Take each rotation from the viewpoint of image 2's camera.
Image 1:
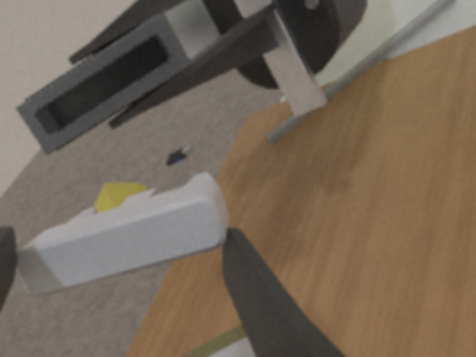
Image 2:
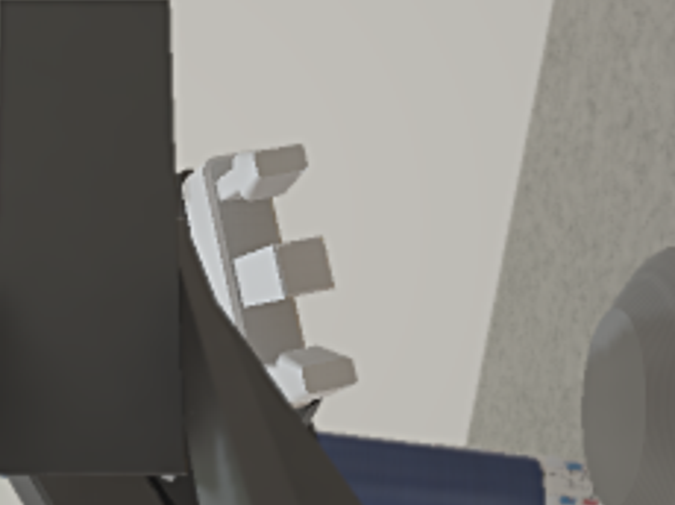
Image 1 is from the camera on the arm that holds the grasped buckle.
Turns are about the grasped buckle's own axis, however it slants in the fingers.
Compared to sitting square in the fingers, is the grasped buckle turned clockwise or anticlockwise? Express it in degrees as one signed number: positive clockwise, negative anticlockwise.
20.6
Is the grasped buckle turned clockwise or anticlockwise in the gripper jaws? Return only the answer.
Clockwise
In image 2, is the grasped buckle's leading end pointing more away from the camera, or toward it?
Toward
